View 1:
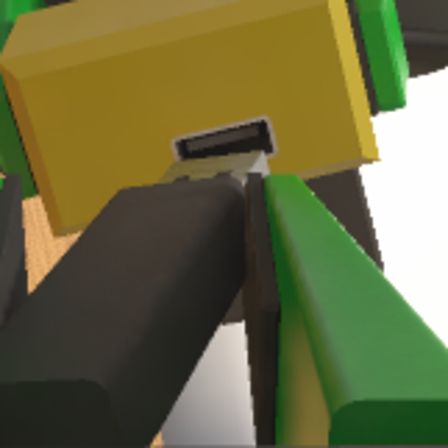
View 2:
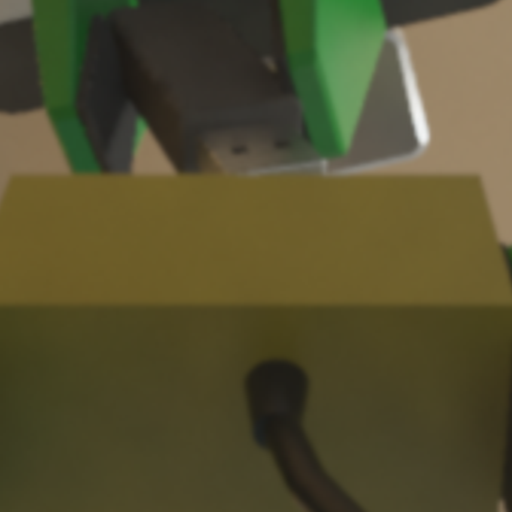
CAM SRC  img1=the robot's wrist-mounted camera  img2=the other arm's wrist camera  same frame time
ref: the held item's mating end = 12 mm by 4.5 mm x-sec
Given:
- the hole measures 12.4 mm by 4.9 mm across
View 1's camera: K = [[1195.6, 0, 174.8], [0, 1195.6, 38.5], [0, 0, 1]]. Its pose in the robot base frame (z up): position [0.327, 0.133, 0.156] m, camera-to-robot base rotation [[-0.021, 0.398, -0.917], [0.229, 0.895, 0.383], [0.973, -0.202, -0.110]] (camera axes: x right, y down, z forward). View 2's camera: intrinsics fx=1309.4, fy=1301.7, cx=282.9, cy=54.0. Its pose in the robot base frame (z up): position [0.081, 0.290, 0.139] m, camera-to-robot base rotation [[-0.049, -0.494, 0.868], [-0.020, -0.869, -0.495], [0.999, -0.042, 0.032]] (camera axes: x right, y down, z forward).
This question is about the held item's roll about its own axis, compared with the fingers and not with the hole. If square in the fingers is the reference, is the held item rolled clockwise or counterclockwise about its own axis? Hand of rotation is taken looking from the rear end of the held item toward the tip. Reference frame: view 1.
Counterclockwise
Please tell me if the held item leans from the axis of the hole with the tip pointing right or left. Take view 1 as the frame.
Right
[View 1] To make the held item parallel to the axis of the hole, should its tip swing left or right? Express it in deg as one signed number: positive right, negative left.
-20.7
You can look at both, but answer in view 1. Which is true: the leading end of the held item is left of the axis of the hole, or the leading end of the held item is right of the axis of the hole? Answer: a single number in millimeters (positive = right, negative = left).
-0.6
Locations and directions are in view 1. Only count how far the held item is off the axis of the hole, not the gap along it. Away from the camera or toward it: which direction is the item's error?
Toward the camera.
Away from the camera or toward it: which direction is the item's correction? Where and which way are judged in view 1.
Away from the camera.
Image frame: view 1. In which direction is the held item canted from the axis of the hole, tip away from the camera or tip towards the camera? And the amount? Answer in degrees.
2.6 degrees towards
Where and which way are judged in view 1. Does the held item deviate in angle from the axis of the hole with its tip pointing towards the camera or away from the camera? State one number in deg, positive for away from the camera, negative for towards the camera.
-2.6
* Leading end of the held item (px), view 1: (222, 172)
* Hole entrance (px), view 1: (224, 146)
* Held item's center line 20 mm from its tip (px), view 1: (163, 257)
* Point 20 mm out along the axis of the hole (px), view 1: (231, 211)
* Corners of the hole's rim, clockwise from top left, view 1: (174, 141), (265, 119), (274, 152), (183, 174)
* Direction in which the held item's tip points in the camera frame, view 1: [0.35, -0.35, 0.87]
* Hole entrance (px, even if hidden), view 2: (278, 233)
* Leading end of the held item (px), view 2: (277, 186)
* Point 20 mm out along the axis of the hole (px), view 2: (278, 143)
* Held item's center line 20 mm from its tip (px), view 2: (221, 115)
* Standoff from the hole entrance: 15.0 mm
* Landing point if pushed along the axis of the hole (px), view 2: (276, 257)
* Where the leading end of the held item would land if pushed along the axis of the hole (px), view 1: (218, 127)
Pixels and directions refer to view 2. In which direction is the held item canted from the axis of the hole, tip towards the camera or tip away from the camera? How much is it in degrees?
0.9 degrees towards
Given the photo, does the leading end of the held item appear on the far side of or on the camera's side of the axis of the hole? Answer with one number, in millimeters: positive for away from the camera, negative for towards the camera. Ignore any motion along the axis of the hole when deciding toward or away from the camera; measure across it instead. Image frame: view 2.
+2.9
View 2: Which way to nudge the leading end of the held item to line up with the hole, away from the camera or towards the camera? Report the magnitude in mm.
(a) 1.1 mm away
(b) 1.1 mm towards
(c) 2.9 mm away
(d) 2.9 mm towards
d
